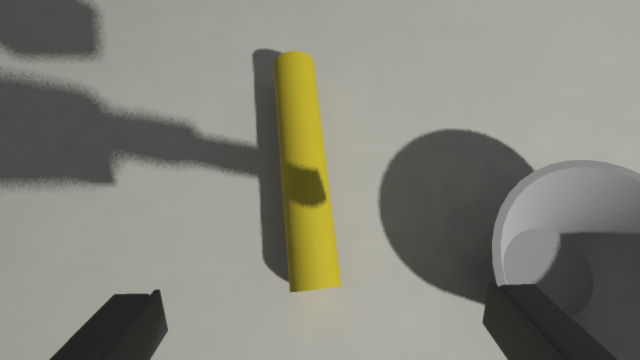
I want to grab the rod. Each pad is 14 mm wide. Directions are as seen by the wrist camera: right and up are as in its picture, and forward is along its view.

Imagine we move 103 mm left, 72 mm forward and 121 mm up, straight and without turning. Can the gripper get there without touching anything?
Yes.

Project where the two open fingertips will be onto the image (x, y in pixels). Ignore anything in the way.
[32, 10] and [203, 5]
